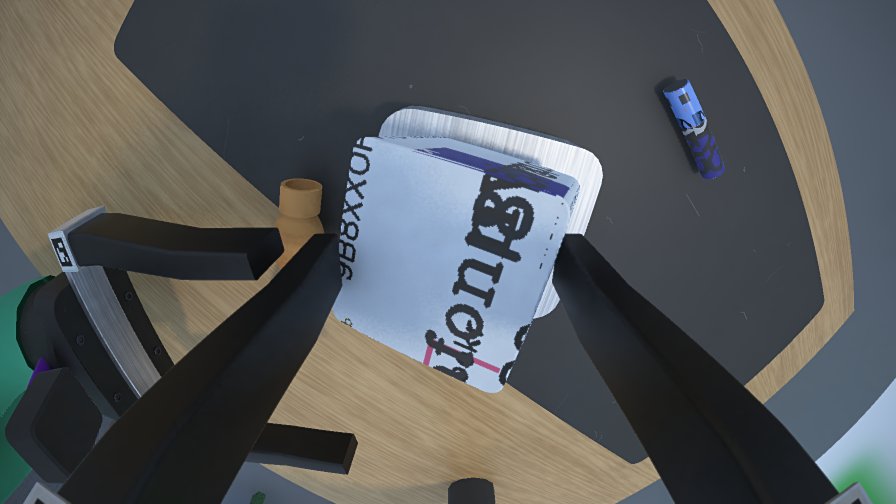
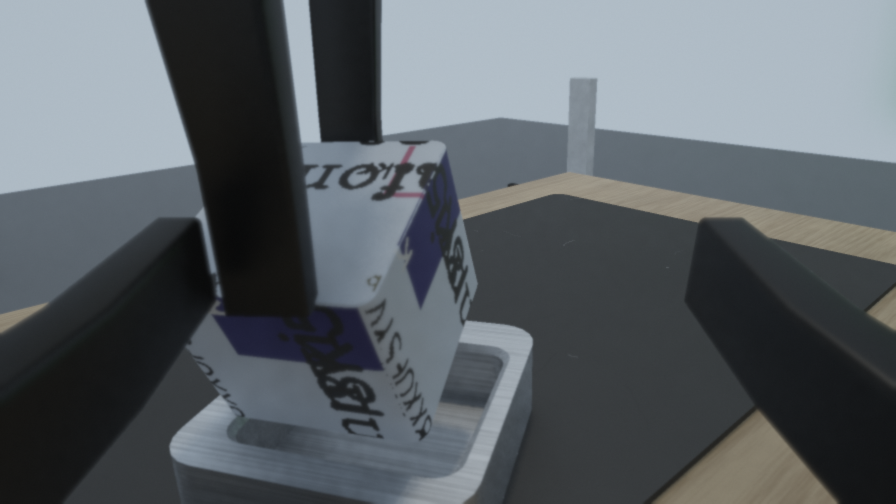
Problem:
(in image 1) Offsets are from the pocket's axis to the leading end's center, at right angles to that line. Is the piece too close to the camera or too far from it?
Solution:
Too close

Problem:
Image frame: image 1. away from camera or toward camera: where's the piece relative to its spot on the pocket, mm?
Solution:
toward camera, 4.6 mm

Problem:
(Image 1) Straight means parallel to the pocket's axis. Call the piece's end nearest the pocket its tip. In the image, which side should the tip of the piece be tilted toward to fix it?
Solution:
Left

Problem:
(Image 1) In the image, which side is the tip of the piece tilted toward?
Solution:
Right

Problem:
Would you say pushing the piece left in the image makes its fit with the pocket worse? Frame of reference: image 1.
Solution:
No

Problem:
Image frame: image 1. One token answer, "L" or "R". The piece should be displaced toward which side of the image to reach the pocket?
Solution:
L

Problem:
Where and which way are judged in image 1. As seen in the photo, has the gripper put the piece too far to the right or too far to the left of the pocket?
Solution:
It has put it too far to the right.

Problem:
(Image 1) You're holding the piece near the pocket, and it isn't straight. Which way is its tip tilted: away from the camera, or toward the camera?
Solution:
away

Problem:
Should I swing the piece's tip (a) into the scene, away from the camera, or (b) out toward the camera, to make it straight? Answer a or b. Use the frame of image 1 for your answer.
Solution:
b

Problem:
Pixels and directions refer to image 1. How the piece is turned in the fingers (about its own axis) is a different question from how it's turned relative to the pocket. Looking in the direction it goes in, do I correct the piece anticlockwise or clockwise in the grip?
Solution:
anticlockwise

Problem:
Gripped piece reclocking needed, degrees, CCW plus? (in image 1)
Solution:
+14°
